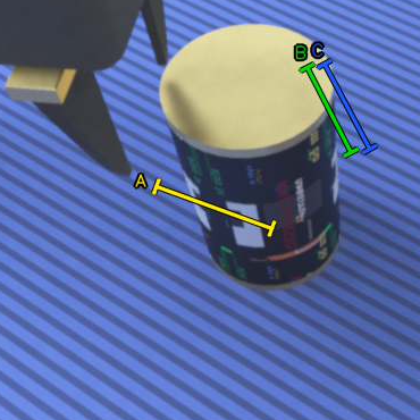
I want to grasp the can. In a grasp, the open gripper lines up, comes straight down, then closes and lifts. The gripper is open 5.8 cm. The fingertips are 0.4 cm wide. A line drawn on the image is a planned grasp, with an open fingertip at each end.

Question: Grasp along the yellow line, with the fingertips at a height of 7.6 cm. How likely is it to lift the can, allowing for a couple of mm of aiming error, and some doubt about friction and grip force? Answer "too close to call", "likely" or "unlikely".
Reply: unlikely
